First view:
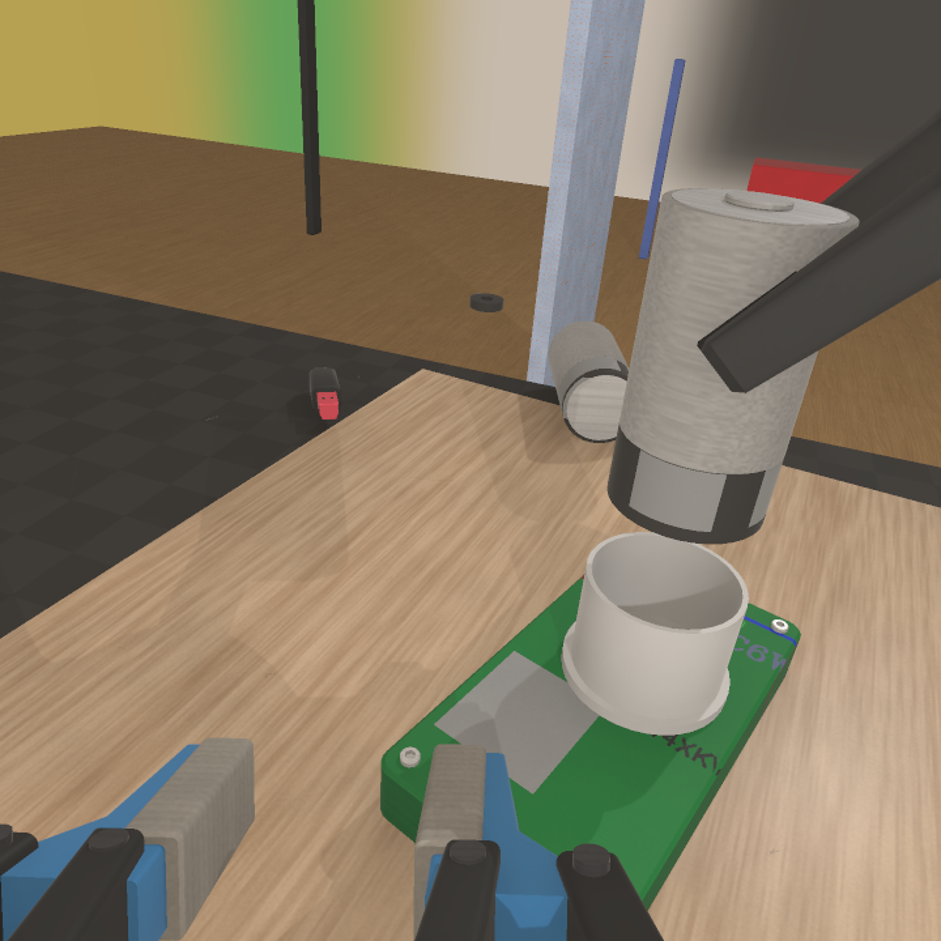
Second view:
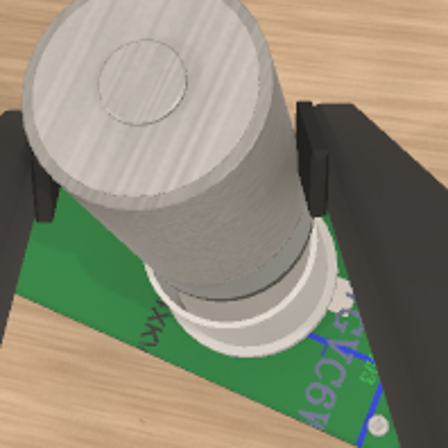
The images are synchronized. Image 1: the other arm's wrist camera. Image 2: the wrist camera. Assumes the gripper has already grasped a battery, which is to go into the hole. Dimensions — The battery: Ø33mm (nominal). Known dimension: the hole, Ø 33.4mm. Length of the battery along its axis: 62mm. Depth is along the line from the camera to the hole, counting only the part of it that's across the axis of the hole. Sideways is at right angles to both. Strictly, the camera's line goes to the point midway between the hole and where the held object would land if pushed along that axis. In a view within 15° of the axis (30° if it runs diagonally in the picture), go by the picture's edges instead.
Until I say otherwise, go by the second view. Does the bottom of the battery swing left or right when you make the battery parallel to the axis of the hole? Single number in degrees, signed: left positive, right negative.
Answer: -1
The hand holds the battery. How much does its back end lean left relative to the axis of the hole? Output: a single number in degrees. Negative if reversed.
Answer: -1
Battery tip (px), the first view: (683, 500)
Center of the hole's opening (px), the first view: (666, 578)
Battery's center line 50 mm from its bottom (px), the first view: (742, 267)
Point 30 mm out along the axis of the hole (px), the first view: (695, 462)
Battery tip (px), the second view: (224, 212)
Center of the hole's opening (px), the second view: (228, 239)
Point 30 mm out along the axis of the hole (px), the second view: (198, 197)
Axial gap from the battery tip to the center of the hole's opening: 19.1 mm
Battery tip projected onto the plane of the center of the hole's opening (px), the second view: (241, 238)
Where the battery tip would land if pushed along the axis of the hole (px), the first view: (665, 571)
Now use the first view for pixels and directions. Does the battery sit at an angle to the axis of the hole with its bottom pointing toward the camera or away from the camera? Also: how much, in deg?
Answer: 0°
